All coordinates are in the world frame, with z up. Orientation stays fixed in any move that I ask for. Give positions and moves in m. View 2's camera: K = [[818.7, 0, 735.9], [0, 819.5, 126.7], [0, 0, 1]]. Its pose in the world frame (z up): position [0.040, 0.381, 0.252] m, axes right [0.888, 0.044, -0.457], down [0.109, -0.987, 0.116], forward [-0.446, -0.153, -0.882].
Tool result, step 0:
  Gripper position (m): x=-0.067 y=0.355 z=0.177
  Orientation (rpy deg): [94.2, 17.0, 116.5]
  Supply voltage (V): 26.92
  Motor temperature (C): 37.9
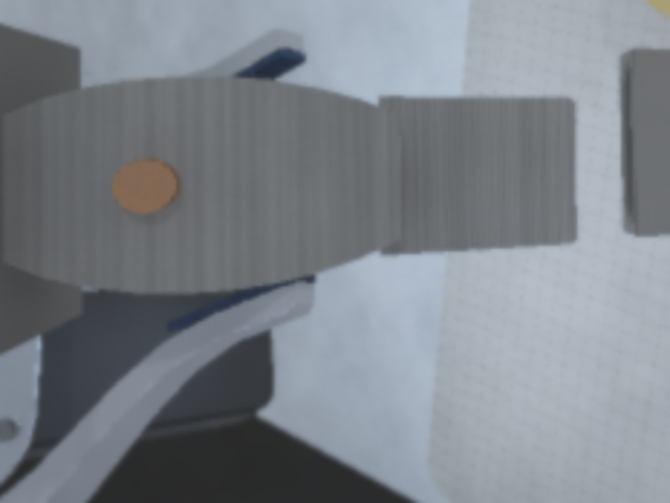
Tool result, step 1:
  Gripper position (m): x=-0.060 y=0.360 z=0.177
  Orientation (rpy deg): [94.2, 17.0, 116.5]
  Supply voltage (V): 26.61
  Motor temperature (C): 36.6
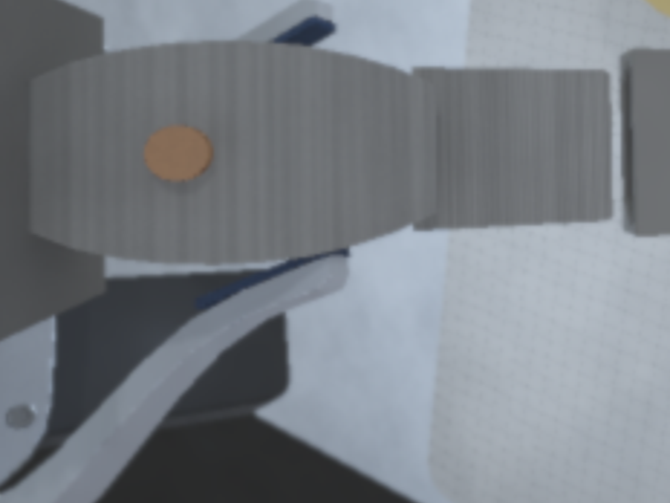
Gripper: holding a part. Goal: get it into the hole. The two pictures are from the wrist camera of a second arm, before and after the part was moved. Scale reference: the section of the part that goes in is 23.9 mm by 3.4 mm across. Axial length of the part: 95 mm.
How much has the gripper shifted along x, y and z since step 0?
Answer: x=0.007 y=0.005 z=0.000
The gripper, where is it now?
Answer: x=-0.060 y=0.360 z=0.177
